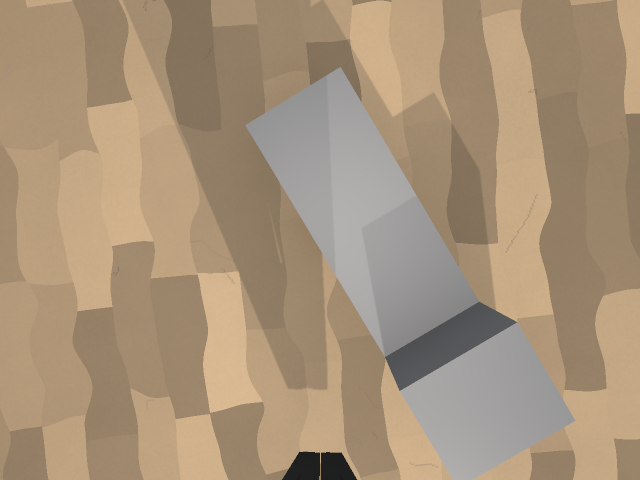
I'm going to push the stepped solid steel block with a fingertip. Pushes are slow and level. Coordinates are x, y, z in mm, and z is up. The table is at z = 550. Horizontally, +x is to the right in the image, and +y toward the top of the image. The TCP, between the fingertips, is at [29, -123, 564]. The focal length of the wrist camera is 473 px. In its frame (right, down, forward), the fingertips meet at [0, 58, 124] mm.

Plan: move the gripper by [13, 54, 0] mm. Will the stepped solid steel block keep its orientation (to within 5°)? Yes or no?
No

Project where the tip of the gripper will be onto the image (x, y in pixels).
[371, 256]

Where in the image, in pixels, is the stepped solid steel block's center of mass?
[404, 284]
